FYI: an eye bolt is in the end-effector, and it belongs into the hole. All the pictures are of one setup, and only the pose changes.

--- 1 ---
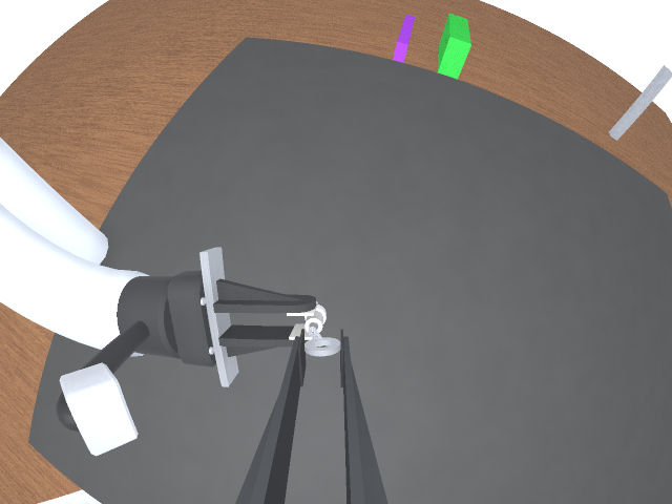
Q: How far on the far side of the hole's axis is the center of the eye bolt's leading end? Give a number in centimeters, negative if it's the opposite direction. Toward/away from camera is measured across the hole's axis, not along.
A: -0.18

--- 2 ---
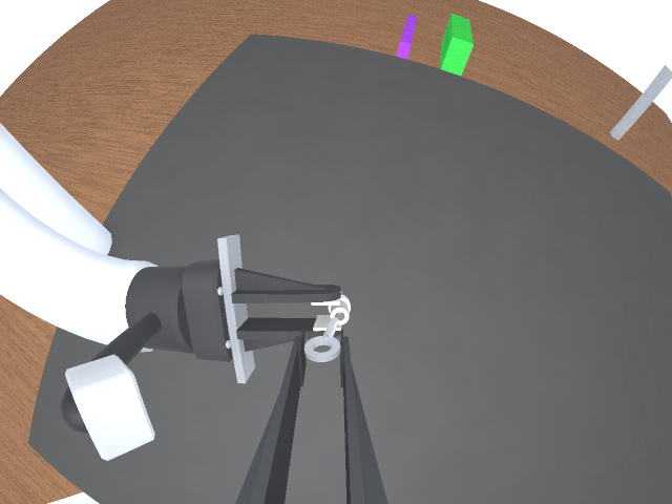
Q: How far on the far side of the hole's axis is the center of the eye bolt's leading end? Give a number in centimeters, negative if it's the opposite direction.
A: +0.08

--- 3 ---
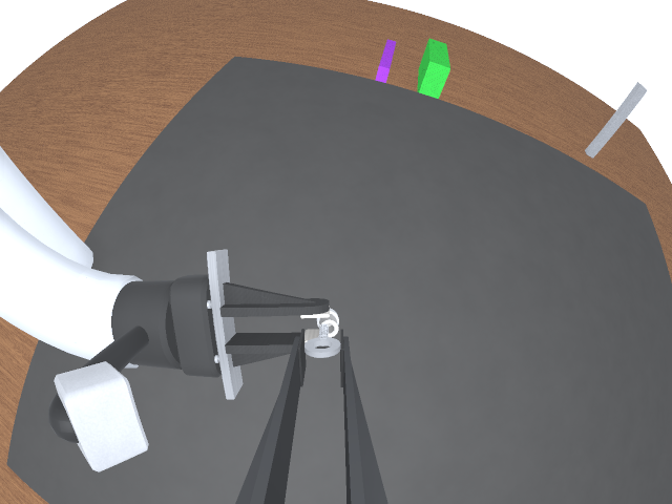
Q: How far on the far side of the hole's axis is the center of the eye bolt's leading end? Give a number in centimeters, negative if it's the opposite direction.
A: -0.17

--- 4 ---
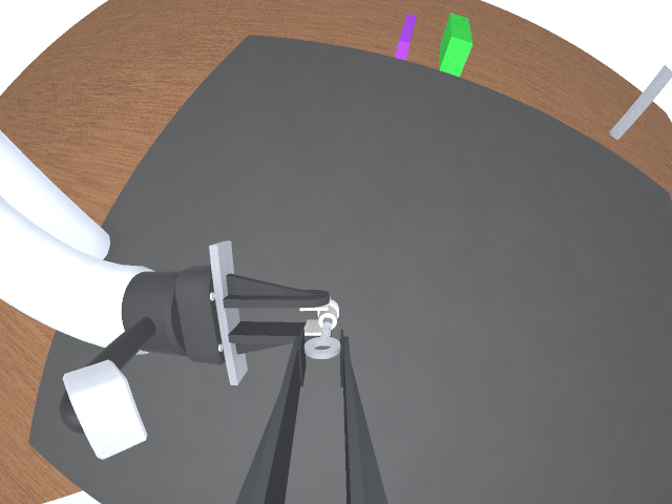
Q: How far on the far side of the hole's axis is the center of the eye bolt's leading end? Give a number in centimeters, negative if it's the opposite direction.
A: -0.02
